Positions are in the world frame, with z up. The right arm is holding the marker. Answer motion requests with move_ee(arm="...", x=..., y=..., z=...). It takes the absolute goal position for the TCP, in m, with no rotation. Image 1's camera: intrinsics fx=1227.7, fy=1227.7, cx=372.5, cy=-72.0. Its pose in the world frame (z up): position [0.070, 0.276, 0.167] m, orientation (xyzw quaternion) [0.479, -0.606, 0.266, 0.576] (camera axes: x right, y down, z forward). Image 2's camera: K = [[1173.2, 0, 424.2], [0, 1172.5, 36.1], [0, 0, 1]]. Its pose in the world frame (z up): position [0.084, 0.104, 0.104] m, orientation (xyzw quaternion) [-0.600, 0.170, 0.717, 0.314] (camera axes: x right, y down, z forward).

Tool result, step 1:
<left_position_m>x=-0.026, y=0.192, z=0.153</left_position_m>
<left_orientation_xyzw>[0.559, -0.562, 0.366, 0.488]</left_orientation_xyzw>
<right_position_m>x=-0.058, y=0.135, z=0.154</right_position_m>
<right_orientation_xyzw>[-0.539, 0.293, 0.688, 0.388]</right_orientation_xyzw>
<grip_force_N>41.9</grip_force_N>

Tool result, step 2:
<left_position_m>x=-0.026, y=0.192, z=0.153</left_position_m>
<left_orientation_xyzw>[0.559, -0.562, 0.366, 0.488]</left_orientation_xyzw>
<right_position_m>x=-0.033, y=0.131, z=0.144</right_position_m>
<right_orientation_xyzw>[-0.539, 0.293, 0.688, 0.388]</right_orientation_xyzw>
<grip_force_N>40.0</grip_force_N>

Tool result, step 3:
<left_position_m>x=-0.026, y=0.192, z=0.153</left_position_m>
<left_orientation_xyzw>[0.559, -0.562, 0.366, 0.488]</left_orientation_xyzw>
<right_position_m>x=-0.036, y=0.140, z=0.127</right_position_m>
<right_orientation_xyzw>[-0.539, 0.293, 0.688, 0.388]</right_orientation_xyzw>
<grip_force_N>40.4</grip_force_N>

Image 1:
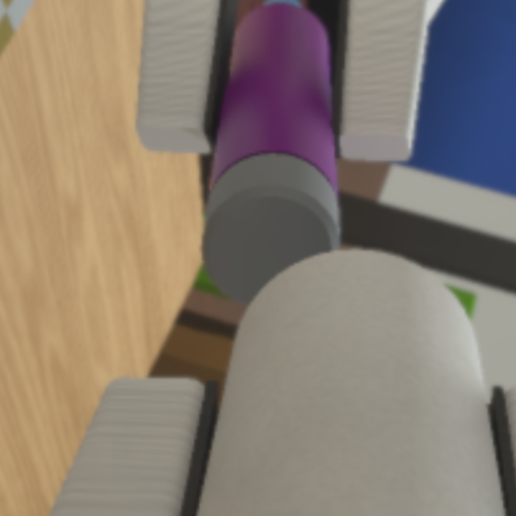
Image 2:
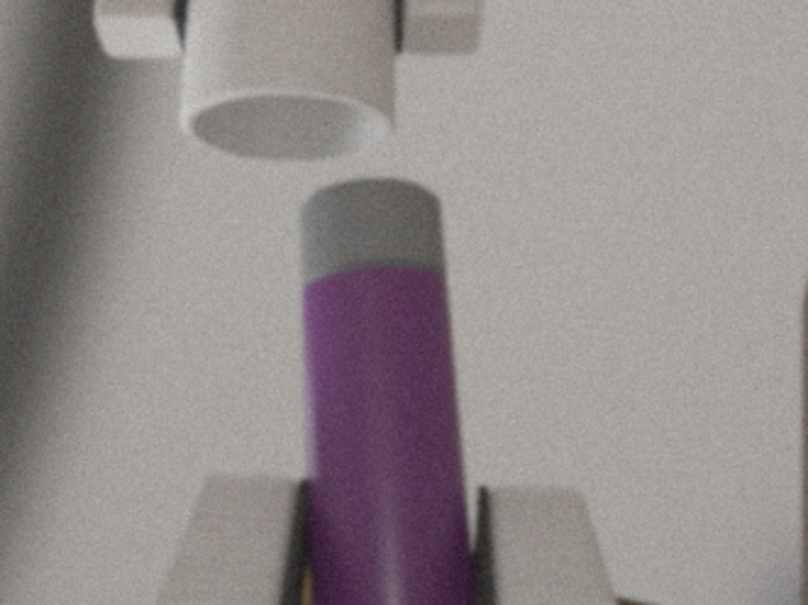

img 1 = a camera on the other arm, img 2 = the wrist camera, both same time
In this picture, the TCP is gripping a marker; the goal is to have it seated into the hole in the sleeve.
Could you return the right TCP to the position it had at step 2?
move_ee(arm="right", x=-0.033, y=0.131, z=0.144)

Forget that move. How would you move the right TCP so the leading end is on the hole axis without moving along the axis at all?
move_ee(arm="right", x=-0.042, y=0.139, z=0.138)
